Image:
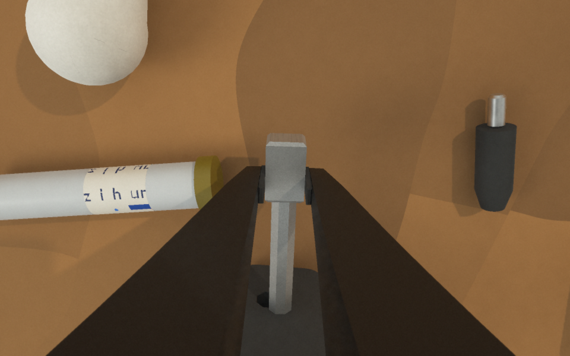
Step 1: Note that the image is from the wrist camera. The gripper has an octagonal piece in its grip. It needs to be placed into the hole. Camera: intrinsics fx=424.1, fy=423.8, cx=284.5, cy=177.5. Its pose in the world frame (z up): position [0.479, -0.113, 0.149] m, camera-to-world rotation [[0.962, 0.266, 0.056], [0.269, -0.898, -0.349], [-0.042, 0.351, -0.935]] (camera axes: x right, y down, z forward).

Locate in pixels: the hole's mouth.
[269, 299]

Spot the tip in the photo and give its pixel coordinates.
[280, 306]

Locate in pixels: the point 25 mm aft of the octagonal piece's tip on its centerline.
[282, 243]

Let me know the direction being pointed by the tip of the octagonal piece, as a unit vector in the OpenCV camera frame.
[-0.04, 0.93, 0.35]

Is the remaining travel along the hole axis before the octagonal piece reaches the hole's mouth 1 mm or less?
yes

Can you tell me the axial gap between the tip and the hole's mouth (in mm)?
0

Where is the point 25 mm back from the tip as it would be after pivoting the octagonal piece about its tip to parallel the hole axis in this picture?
[284, 243]

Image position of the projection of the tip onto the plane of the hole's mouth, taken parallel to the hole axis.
[280, 307]

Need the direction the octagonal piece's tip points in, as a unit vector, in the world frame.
[0.24, -0.97, 0.00]

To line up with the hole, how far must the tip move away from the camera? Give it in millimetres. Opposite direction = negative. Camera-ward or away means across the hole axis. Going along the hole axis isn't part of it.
4

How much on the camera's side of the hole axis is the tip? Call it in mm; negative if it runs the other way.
4

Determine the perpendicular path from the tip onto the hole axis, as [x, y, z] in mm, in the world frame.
[-3.9, -0.8, -4.1]

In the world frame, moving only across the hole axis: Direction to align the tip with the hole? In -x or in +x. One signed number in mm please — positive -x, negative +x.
4

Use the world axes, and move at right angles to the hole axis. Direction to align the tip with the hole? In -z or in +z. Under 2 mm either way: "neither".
-z

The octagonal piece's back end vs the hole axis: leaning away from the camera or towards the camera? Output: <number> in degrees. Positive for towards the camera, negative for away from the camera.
0

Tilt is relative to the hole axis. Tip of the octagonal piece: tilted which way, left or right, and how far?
2° to the right
